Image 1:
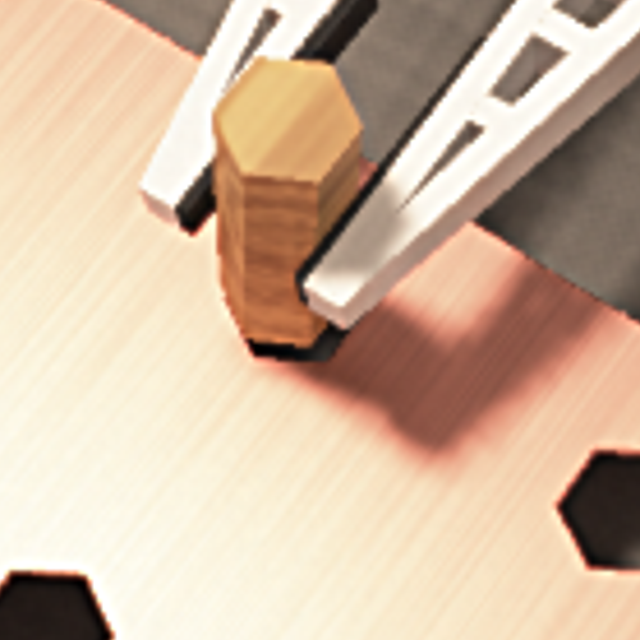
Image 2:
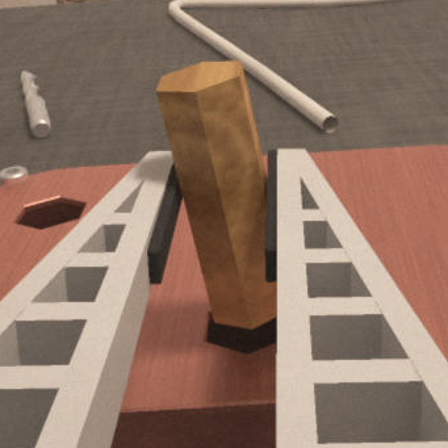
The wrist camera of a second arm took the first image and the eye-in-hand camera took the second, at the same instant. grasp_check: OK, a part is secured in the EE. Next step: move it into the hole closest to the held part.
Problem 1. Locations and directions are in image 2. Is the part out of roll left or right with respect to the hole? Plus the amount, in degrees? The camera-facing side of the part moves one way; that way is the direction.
0°
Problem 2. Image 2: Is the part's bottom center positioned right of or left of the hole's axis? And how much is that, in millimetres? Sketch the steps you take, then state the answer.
Bottom at x=253, y=303, hole at x=249, y=323
Gap along the axis ≈ 3.4 mm
Pushed straight in, it lands at x=254, y=320
Its miss has a component of 5.9 px right
Scale that way ≈ 5.92 px/mm
Offset = 5.9 / 5.92 = 1.0 mm
Answer: Right, 1.0 mm
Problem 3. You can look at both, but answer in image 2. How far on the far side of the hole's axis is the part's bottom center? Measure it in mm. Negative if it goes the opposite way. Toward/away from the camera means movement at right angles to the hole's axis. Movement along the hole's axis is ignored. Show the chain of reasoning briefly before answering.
Image 2: bottom at x=253, y=303, hole at x=249, y=323
Image 1: bottom at x=283, y=290, hole at x=296, y=303
Let g be the gap along the axis, d the offset away from image 2's camera, and s the offset to the right in image 2
s ≈ 1.0 mm
In image 2 it looks 3.2 mm out along the axis: 0.84 g + 0.55 d = 3.2
In image 1 it looks 1.7 mm out along the axis: 0.46 g - 0.65 d + 0.6 s = 1.7
Solving: g = 3.4 mm, d = 0.7 mm
Answer: 0.7
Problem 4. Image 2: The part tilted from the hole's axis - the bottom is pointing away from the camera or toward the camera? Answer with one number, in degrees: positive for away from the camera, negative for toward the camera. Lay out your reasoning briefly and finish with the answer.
If it were straight, the part would be seen about 58° from end-on
It's seen about 58° from end-on
Its rear end leans 58 - 58 = 0°
Answer: 0
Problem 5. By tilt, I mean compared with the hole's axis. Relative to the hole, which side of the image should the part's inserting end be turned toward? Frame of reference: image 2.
Left
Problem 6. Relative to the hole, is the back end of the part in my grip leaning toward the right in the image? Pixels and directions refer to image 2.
No
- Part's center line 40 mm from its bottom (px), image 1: x=287, y=124
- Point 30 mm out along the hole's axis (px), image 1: x=268, y=170
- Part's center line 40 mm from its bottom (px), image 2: x=201, y=82
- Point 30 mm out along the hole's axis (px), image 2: x=234, y=159
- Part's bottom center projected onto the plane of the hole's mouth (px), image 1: x=286, y=304
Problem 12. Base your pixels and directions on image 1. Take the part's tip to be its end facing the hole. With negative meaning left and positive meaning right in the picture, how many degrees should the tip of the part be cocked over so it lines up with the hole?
6°
